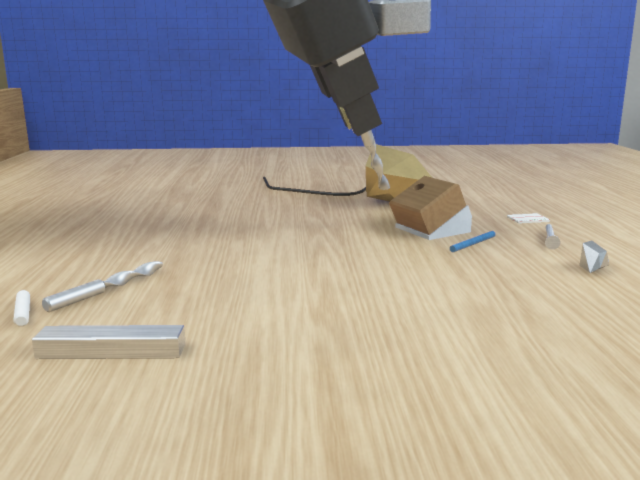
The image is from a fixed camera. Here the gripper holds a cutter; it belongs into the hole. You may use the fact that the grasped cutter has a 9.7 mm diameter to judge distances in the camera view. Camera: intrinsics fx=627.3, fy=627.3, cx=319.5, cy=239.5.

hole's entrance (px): x=418, y=186
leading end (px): x=384, y=188
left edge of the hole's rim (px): x=413, y=189
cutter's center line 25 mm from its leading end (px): x=377, y=167
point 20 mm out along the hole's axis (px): x=411, y=168
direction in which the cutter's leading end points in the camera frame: [0.32, 0.67, 0.67]
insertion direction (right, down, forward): [0.39, 0.79, 0.47]
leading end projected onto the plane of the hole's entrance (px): x=390, y=201
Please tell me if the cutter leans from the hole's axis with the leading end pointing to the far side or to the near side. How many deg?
13.5° to the far side
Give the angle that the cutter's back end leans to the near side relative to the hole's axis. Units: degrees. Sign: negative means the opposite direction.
13.5
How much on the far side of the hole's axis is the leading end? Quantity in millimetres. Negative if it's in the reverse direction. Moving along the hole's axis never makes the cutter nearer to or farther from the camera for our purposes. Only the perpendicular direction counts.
-6
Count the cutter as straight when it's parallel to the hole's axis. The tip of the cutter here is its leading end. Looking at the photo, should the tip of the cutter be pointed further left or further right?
It should be pointed further right.
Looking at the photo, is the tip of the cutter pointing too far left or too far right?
It's pointing too far left.
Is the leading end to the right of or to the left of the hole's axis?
left
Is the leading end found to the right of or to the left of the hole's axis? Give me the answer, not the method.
left
